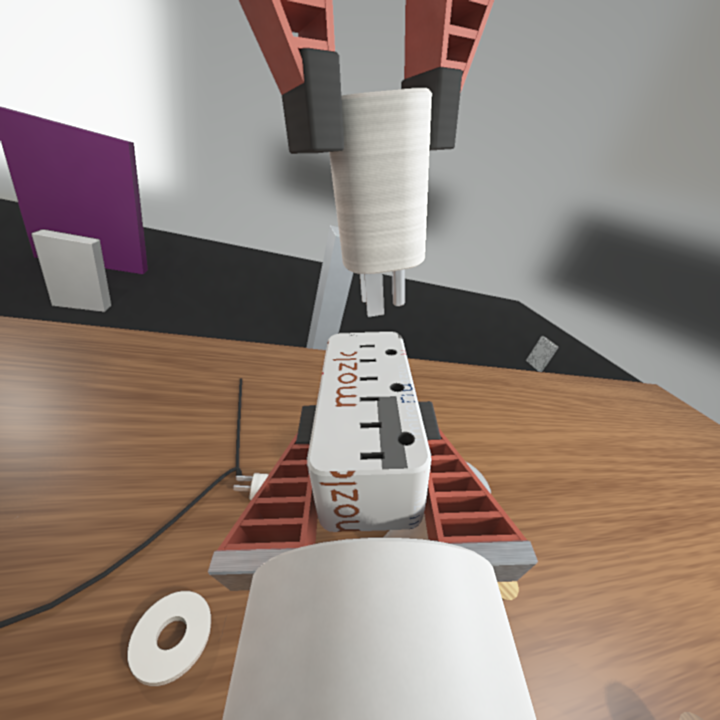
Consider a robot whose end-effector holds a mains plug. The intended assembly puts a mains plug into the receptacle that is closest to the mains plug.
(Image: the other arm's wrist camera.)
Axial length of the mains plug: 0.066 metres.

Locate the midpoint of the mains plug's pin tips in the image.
[384, 305]
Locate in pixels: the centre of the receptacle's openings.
[378, 352]
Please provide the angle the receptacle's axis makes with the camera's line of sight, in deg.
58
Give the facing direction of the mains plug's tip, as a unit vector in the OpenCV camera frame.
[0.08, 0.80, 0.60]
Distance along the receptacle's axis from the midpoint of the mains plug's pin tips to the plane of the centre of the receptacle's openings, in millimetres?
24.9 mm
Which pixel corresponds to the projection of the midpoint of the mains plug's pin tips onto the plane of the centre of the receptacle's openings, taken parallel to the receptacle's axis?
[384, 356]
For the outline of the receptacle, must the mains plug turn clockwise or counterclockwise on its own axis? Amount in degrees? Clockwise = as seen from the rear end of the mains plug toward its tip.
9° clockwise
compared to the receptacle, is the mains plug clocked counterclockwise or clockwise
counterclockwise
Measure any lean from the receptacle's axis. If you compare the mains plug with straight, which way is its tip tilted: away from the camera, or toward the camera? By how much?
Away from the camera, 5 degrees
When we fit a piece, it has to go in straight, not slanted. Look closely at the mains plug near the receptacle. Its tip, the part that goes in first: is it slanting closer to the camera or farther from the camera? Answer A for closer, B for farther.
B
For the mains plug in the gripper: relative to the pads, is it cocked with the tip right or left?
right
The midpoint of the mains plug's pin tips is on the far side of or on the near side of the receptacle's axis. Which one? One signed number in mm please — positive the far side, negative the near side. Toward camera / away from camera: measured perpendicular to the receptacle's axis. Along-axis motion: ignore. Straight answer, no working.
-3.3
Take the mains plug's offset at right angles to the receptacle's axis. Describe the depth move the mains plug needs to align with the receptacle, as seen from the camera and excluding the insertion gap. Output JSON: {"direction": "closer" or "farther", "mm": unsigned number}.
{"direction": "farther", "mm": 3.3}
